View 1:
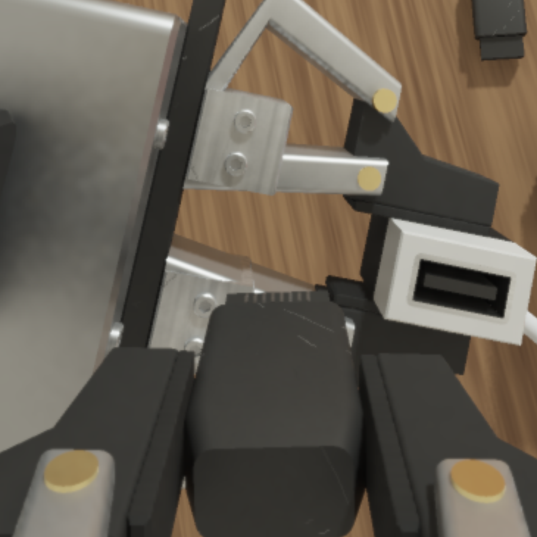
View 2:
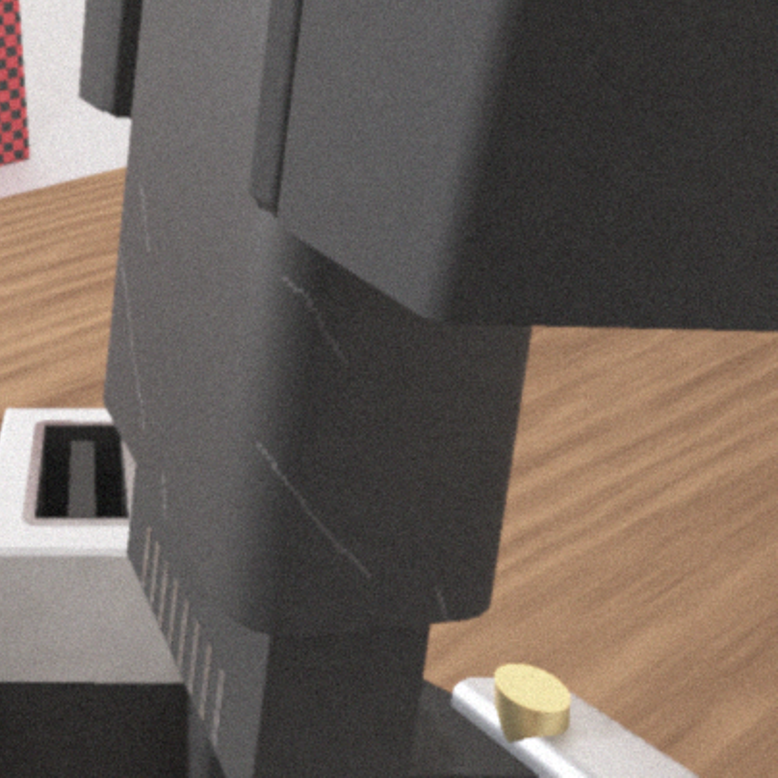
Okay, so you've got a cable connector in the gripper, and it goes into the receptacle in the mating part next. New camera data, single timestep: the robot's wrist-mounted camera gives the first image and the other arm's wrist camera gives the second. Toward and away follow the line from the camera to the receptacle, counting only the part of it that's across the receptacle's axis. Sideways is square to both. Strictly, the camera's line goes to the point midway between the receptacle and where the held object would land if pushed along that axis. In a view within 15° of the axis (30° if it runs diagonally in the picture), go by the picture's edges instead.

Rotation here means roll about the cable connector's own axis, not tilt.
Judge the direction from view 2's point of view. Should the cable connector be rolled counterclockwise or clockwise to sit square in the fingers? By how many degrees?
clockwise, 3°

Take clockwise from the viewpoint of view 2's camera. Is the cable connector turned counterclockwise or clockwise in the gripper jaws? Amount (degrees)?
counterclockwise, 3°

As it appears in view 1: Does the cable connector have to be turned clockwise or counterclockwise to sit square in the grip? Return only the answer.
clockwise

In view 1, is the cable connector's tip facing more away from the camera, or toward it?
away
